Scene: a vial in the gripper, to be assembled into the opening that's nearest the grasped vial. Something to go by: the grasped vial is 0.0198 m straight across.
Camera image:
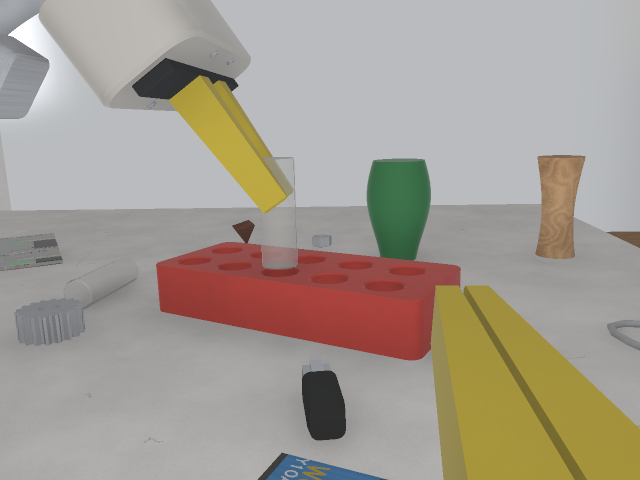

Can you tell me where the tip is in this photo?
(280, 266)
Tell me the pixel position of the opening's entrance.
(280, 271)
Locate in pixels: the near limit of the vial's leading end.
(280, 270)
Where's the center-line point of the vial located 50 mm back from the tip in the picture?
(276, 176)
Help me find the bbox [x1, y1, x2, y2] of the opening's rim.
[261, 267, 298, 276]
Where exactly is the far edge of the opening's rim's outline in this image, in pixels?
(279, 267)
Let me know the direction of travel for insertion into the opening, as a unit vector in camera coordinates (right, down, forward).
[0.03, 0.98, 0.21]
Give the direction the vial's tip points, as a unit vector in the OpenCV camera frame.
[0.03, 0.98, 0.21]
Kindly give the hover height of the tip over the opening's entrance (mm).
3.0 mm
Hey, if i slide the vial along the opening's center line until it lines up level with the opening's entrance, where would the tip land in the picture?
(280, 271)
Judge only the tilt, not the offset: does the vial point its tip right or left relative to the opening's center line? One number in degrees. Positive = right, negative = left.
0
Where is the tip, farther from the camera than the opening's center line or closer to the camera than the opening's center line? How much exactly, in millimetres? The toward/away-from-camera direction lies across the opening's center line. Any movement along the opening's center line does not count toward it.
Farther, 0.9 mm
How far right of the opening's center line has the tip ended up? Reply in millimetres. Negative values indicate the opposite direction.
0.1
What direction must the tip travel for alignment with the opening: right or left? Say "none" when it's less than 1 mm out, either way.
none
